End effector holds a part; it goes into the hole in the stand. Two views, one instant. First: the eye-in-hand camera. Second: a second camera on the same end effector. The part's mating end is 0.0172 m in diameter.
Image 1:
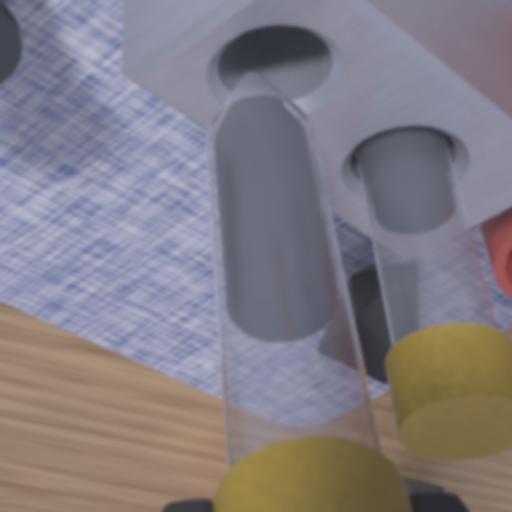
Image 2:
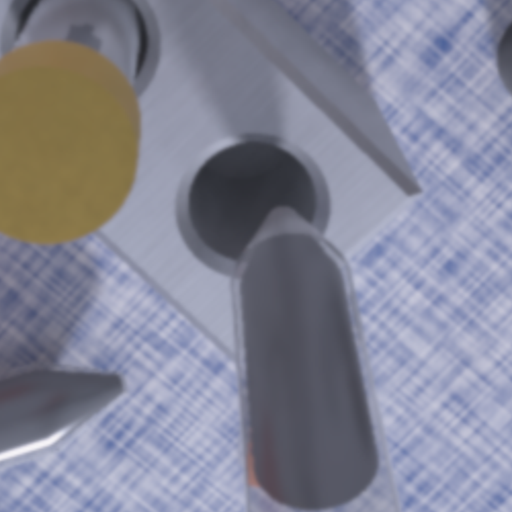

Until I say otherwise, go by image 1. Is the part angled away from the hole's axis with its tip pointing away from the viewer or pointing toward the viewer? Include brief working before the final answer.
If it were straight, the part would be seen about 48° from end-on
It's seen about 36° from end-on
Its back end leans 48 - 36 = 12° toward the viewer, so its tip points away from the viewer
Answer: away
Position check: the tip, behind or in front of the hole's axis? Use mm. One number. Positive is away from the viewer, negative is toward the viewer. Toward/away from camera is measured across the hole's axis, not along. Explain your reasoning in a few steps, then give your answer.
Image 1: tip at (252, 82), hole at (276, 74)
Image 2: tip at (282, 218), hole at (252, 207)
Let g be the gap along the axis, d the offset away from image 1's camera, and s the offset to the right in image 1
s ≈ -4.2 mm
In image 1 it looks 0.9 mm out along the axis: 0.74 g + 0.67 d + 0.01 s = 0.9
In image 2 it looks 2.2 mm out along the axis: 0.38 g - 0.92 d - 0.01 s = 2.2
Solving: g = 2.5 mm, d = -1.3 mm
Answer: -1.3
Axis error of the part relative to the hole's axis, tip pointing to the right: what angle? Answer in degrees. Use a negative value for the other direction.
-1
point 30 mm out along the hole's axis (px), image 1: (295, 223)
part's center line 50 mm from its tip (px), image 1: (283, 311)
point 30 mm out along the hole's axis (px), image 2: (266, 296)
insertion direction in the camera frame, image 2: [-0.02, -0.20, 0.98]
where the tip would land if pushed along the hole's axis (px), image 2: (281, 212)
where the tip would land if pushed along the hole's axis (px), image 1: (251, 71)
